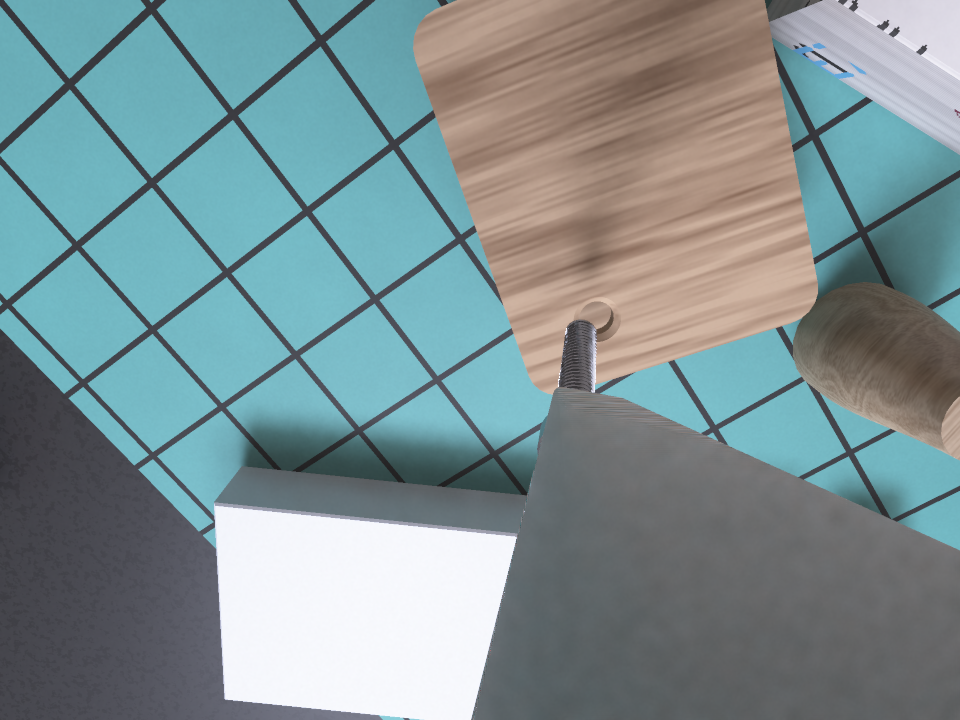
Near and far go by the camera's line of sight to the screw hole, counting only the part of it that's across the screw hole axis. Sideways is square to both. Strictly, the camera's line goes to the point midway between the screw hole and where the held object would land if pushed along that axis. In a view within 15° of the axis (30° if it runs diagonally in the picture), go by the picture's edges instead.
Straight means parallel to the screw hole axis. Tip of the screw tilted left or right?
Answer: Right
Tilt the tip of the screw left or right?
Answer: Left
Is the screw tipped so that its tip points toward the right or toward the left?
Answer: Its tip points toward the right.
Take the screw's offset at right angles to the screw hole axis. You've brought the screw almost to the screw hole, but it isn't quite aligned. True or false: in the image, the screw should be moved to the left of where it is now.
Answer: False
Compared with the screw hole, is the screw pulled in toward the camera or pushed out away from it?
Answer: Pulled in
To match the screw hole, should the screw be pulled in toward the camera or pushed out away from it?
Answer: Pushed out
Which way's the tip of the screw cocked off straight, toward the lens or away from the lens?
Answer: Toward
